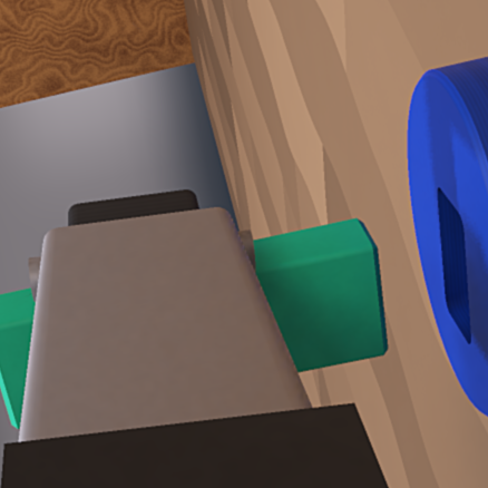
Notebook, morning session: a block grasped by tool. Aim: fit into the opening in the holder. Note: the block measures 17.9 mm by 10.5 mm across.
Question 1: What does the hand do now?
It's lined up and straight, so guide it straight in.
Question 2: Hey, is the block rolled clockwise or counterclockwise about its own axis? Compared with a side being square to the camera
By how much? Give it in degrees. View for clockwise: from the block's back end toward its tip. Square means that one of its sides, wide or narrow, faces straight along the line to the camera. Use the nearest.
Clockwise, 29°
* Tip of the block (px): (375, 285)
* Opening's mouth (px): (454, 266)
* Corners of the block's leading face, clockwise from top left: (363, 222), (377, 247), (388, 348), (373, 320)
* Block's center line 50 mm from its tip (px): (36, 356)
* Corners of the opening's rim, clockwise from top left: (436, 182), (463, 218), (472, 350), (445, 307)
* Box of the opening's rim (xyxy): [436, 182, 472, 350]
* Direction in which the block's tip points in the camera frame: [0.97, -0.20, -0.11]
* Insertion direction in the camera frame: [0.97, -0.20, -0.11]
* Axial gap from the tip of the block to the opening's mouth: 11 mm
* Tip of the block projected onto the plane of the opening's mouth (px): (453, 269)
